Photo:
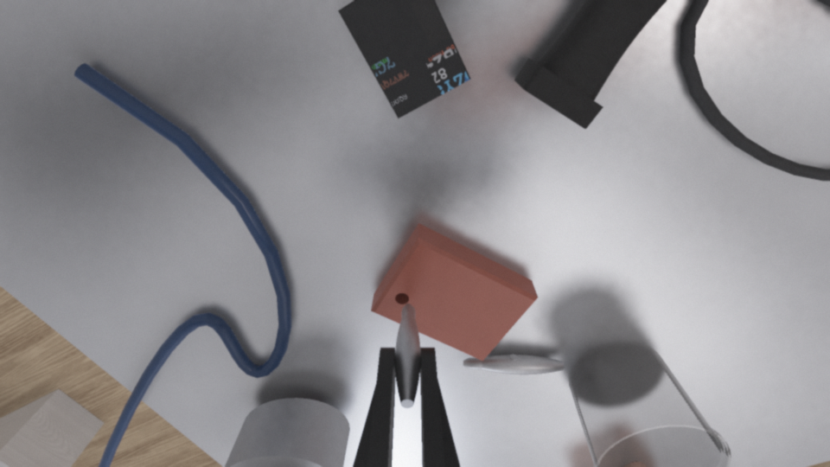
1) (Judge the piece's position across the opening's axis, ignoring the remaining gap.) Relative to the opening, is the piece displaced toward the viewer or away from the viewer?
Away from the viewer
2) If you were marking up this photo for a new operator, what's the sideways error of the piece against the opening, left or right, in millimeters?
Right, 2.8 mm
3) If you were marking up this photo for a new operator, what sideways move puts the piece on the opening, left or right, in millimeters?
Left, 2.8 mm
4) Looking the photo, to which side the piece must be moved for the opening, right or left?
Left
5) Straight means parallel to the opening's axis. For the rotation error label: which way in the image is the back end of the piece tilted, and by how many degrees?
Right, 2°
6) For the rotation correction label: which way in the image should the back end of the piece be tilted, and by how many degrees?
Left, 2°
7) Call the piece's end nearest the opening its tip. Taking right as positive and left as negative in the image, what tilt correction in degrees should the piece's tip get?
2°
